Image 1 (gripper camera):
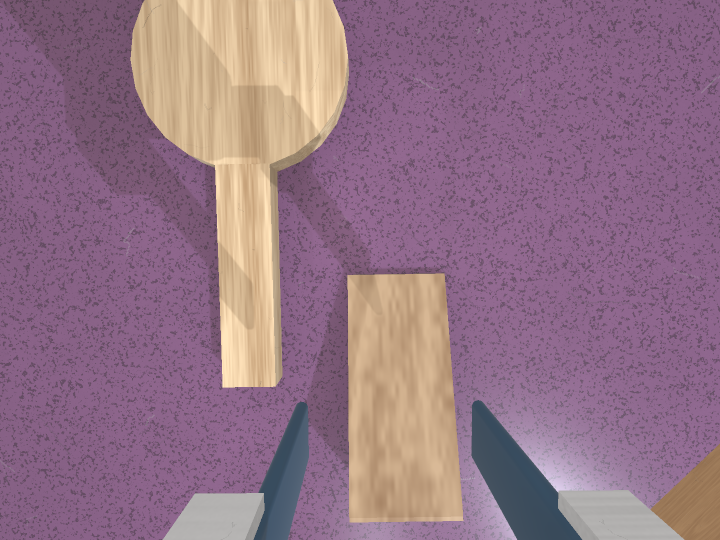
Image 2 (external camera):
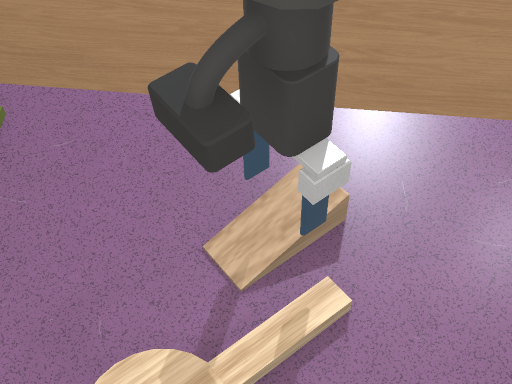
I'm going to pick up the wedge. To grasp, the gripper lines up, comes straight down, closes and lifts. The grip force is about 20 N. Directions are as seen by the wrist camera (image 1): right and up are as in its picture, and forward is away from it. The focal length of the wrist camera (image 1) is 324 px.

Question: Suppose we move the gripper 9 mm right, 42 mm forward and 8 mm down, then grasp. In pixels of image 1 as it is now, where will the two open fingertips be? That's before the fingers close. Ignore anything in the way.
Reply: [339, 405] and [460, 404]

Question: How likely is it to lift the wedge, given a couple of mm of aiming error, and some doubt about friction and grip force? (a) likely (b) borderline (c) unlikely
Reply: a
